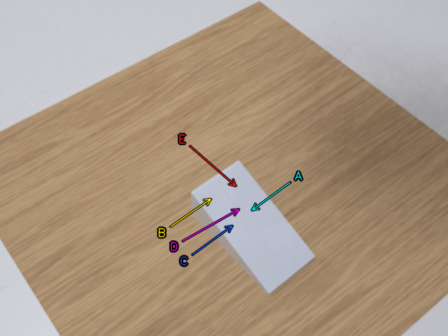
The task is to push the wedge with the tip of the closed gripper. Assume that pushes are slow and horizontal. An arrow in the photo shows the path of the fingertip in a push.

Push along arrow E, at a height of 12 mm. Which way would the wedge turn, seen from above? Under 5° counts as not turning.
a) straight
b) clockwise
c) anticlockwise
b
